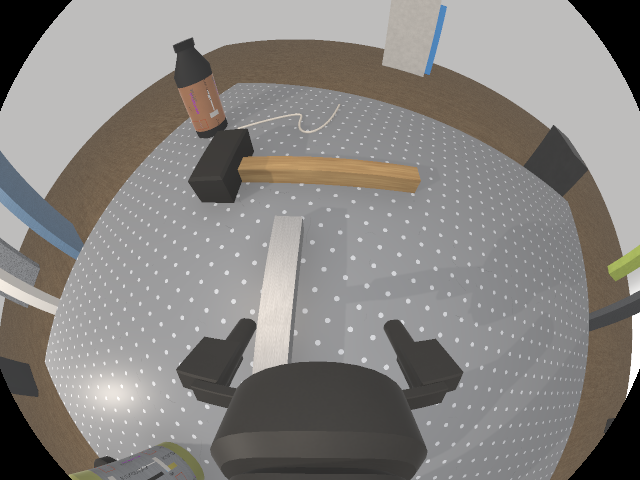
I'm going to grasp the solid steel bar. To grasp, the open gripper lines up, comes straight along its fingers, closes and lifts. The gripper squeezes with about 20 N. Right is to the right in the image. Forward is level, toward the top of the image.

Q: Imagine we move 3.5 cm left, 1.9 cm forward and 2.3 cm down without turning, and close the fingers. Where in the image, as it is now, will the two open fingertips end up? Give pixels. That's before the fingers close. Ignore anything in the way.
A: (227, 302) and (331, 307)

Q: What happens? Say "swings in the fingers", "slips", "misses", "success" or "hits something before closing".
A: success

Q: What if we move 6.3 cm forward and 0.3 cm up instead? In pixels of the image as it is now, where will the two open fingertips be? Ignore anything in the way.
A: (263, 243) and (376, 244)

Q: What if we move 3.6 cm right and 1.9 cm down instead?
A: (310, 329) and (418, 324)
